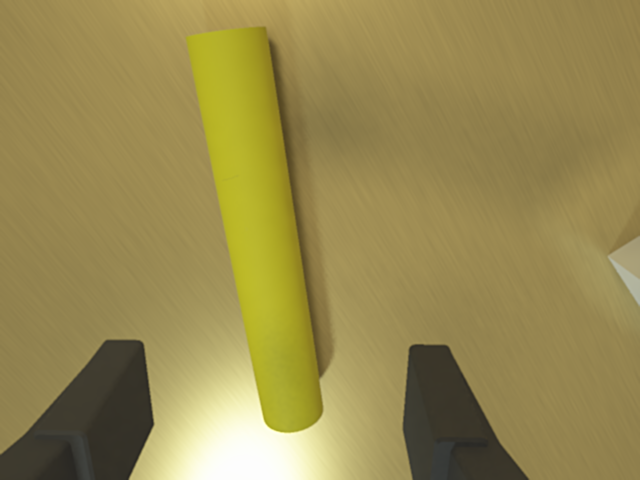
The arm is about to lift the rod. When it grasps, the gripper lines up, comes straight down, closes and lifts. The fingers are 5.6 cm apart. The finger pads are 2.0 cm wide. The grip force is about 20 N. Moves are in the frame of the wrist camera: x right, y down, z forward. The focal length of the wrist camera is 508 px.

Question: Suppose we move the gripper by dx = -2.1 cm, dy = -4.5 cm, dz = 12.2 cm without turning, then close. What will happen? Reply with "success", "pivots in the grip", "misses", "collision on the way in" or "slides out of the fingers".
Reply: success

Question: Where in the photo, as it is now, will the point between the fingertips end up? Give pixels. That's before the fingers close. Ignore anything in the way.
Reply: (254, 213)

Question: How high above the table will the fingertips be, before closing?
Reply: 1.2 cm
